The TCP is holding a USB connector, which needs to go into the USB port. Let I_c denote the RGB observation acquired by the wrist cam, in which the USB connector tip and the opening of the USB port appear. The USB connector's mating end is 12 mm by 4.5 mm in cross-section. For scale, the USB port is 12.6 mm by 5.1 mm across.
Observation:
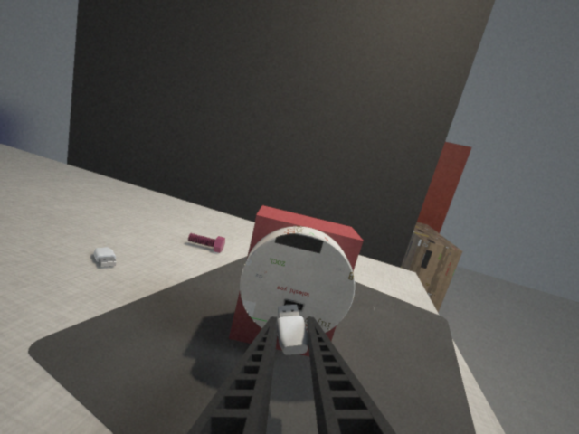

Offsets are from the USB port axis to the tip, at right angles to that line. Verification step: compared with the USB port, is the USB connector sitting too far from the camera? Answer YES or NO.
NO
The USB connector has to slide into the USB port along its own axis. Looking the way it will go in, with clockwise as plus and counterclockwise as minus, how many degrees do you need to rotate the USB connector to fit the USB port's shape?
+14°
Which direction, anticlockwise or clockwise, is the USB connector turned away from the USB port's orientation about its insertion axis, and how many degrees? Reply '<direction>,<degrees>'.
anticlockwise,14
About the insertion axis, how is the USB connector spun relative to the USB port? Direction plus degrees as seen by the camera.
CCW 14°
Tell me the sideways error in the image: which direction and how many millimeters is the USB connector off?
Left, 4 mm
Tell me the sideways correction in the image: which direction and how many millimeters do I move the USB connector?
Right, 4 mm
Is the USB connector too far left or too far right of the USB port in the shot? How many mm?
Left, 4 mm
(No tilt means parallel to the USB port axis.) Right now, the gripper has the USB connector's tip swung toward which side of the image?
Left
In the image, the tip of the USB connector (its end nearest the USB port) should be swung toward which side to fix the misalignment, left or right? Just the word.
right
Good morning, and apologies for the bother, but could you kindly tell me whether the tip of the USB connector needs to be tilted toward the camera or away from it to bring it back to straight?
Away
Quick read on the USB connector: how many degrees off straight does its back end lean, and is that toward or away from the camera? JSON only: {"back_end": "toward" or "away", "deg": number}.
{"back_end": "away", "deg": 9}
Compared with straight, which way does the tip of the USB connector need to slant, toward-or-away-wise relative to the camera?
Away from the camera
